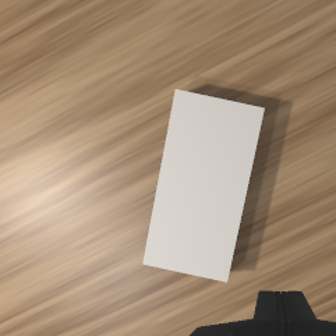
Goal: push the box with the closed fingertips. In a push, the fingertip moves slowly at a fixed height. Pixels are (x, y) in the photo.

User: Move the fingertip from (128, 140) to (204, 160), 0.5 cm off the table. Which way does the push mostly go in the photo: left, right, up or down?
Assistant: right

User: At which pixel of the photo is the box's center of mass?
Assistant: (204, 186)

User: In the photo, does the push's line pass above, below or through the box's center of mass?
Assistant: Above it

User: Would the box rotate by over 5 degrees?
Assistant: Yes
